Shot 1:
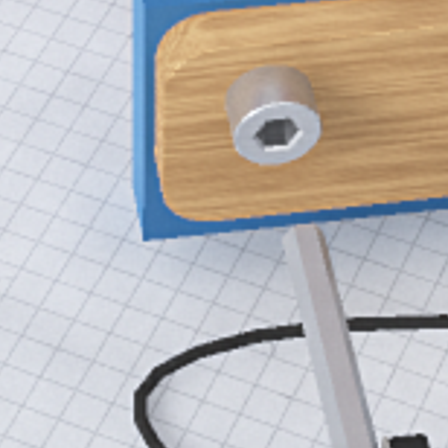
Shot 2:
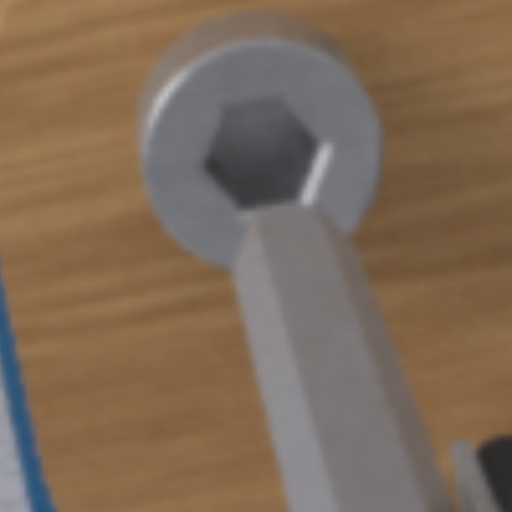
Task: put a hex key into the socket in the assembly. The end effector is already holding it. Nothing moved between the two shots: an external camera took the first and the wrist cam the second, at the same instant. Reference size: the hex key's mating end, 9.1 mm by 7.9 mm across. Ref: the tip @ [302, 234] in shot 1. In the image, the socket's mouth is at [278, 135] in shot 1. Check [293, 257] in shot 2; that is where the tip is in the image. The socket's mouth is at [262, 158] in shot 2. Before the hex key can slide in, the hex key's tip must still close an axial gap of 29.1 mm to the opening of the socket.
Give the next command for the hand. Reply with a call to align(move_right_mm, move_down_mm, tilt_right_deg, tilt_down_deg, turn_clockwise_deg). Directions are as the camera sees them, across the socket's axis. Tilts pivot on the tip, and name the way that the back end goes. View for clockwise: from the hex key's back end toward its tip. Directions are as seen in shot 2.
align(0.0, -0.1, 0, 0, 0)
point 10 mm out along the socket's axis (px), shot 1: [286, 168]
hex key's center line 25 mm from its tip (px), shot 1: [325, 326]
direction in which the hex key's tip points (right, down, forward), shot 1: [-0.14, -0.73, 0.67]
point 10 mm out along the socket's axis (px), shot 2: [272, 189]
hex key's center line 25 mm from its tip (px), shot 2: [326, 363]
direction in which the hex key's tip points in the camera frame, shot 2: [0.02, -0.32, 0.95]
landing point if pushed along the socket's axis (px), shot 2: [262, 159]
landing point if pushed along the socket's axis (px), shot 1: [277, 135]
